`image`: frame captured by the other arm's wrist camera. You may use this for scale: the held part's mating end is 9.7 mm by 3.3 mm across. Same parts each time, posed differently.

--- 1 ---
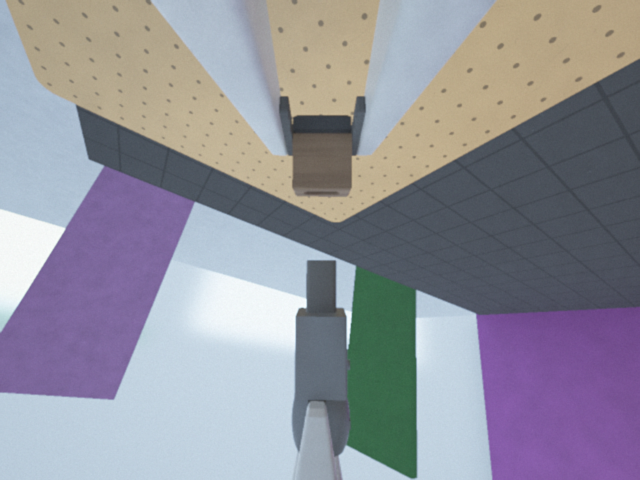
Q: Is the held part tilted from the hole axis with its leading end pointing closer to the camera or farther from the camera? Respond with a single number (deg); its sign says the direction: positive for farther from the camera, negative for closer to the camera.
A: 0

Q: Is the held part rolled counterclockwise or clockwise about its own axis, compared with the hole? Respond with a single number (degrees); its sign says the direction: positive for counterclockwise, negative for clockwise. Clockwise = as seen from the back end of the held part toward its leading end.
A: 0

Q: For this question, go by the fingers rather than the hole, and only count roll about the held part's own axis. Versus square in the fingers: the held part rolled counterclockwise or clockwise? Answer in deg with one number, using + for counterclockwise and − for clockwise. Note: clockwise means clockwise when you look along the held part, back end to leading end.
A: 0
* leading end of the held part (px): (321, 260)
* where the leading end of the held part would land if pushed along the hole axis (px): (321, 193)
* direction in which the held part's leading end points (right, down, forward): [0.01, -1.00, 0.06]

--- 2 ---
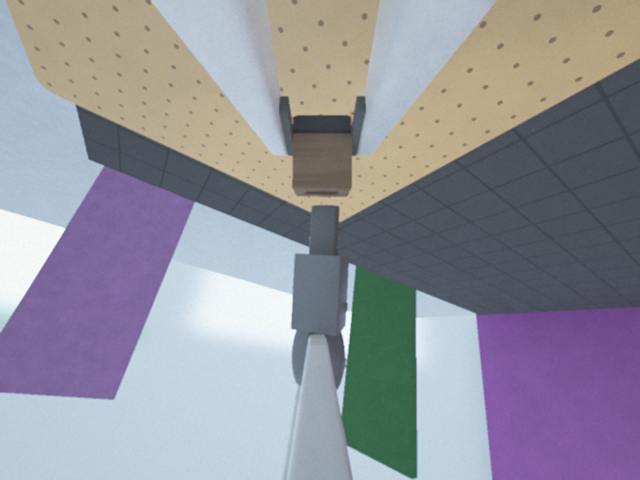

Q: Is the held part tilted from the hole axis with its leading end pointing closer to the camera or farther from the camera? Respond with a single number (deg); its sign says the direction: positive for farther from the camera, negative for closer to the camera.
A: 0

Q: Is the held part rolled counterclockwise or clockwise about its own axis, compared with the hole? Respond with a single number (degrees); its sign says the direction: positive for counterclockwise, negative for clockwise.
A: +17

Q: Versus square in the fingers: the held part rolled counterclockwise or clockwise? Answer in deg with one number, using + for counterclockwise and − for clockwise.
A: +21
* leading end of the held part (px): (325, 206)
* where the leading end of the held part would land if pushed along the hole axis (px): (325, 195)
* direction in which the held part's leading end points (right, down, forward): [0.05, -1.00, 0.05]

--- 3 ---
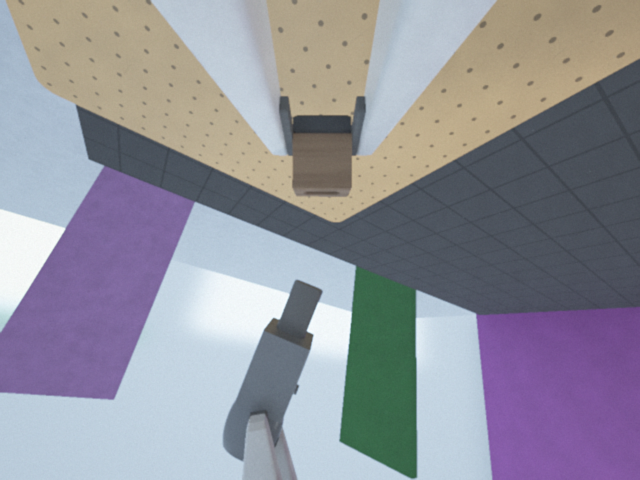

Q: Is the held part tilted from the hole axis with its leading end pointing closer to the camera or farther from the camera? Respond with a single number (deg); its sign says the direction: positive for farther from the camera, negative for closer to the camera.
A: -5

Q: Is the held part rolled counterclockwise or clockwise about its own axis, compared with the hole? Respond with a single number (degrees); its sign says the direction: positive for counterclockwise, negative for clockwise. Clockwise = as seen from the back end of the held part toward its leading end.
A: +2

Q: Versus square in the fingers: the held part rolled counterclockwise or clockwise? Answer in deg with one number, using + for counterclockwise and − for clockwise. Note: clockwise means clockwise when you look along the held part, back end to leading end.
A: +9
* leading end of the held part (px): (309, 285)
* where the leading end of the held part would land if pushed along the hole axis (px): (310, 192)
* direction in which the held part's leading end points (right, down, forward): [0.37, -0.93, -0.03]
